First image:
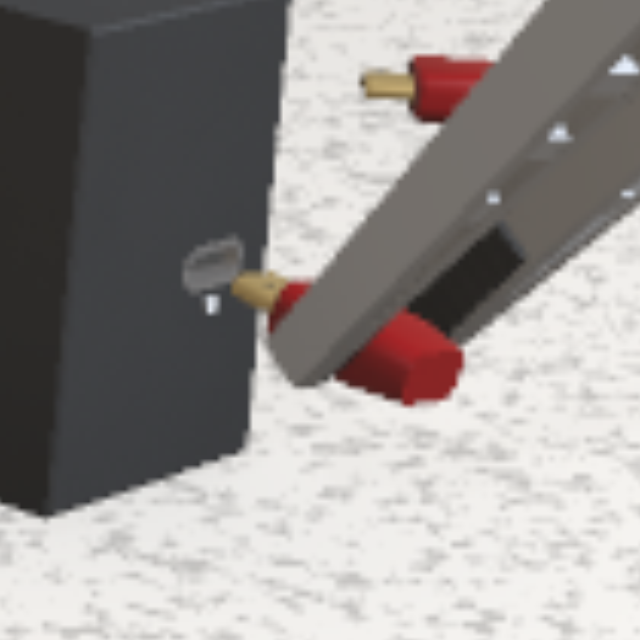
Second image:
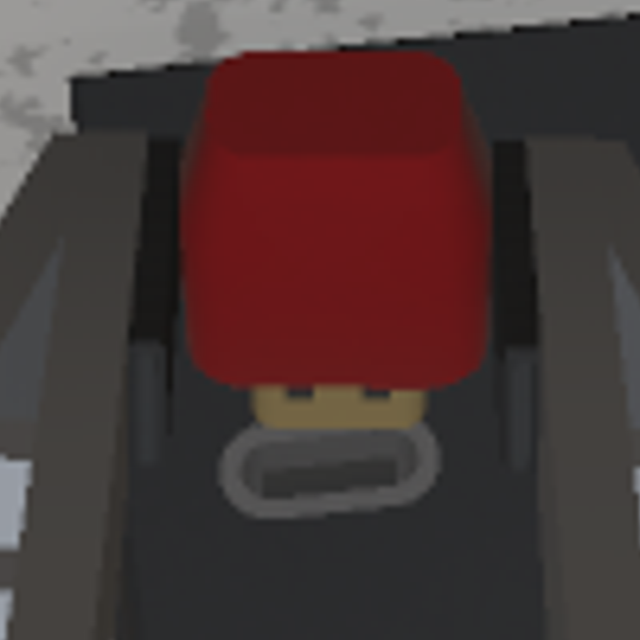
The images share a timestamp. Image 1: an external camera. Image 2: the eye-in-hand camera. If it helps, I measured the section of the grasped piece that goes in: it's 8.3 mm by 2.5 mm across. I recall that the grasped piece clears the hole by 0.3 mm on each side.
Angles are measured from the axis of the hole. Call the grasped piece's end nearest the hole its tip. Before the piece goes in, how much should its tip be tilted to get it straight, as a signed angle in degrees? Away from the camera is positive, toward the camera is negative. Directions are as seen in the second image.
+10°
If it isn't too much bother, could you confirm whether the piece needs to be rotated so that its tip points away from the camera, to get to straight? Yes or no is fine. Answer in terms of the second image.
Yes
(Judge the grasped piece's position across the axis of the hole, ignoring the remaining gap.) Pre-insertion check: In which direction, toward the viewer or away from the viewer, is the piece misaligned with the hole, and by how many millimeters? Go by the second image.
Away from the viewer, 0.6 mm
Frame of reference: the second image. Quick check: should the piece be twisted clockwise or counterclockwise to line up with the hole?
counterclockwise
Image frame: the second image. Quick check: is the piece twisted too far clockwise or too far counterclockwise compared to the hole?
clockwise
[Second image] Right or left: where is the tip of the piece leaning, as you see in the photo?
right
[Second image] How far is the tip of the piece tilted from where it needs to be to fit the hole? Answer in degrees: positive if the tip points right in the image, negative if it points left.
+2°
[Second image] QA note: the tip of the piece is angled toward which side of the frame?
Right
